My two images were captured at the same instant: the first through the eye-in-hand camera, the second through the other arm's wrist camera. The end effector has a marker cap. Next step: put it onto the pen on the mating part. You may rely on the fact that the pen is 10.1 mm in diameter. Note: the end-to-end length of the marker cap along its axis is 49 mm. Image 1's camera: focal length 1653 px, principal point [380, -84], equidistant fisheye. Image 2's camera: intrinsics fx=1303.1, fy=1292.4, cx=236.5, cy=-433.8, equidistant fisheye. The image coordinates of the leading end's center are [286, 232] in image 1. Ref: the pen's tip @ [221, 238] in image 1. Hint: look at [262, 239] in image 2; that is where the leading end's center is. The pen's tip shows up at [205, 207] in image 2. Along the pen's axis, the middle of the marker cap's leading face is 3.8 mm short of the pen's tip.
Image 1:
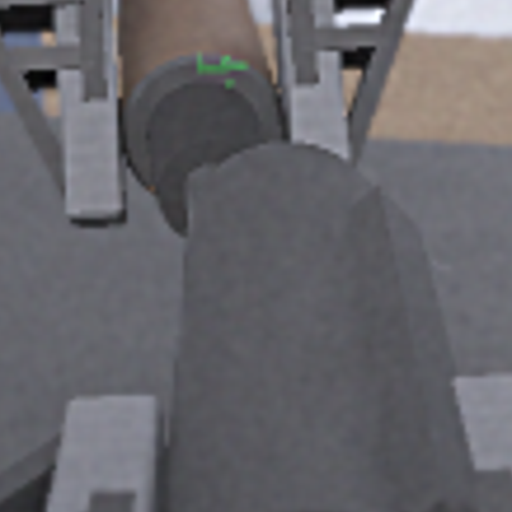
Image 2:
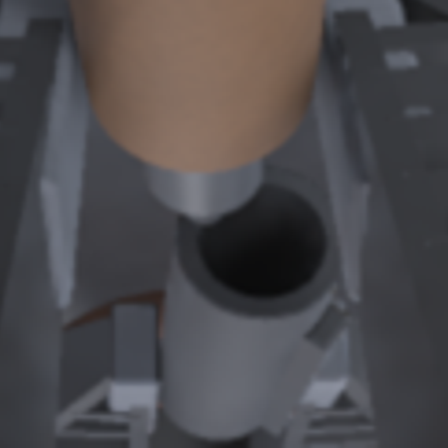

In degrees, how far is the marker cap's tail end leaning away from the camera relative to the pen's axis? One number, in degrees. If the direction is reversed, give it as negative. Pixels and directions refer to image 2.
0
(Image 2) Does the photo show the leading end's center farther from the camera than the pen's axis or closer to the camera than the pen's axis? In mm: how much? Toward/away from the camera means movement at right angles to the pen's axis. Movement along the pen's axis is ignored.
closer, 1.5 mm
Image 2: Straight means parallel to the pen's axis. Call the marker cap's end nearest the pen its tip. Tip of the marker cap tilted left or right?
Right
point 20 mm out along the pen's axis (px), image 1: [242, 359]
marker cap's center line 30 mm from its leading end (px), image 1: [298, 438]
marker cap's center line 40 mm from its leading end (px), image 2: [223, 362]
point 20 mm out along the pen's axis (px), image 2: [208, 283]
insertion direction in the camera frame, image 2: [0.01, -0.77, -0.64]
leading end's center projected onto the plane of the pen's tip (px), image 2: [263, 224]
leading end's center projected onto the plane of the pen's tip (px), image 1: [280, 212]
